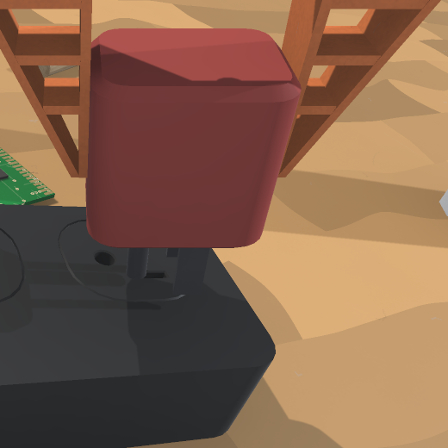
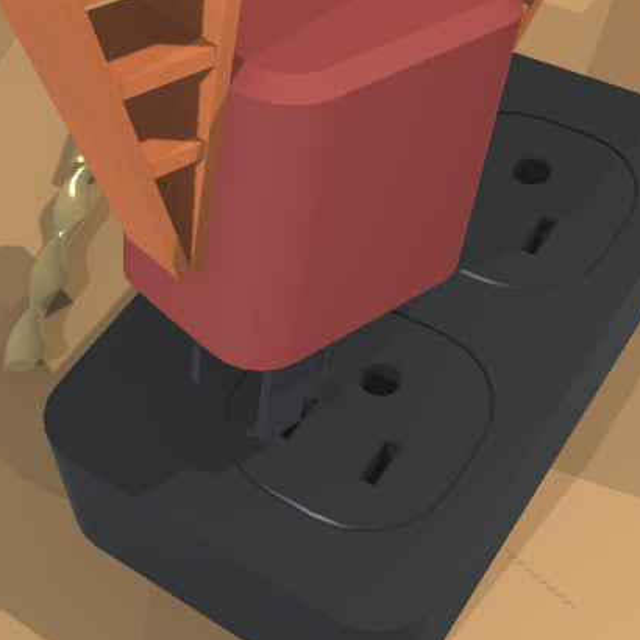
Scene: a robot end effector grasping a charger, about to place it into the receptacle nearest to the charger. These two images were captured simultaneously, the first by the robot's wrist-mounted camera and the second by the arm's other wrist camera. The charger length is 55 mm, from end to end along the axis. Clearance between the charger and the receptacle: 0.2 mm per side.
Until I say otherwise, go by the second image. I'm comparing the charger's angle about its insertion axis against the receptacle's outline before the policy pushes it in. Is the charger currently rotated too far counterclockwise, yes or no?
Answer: No.
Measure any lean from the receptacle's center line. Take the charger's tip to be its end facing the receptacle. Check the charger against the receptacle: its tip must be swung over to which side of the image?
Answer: Right
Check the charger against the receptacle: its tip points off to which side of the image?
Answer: Left
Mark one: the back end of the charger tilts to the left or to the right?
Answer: right
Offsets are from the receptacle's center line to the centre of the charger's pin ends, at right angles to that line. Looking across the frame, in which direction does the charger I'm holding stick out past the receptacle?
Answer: To the left.
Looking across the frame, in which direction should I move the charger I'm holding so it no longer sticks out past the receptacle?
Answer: To the right.
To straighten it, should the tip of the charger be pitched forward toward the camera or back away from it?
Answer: The tip should be pitched back away from the camera.
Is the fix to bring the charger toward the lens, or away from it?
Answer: Toward the lens, 1.5 mm.
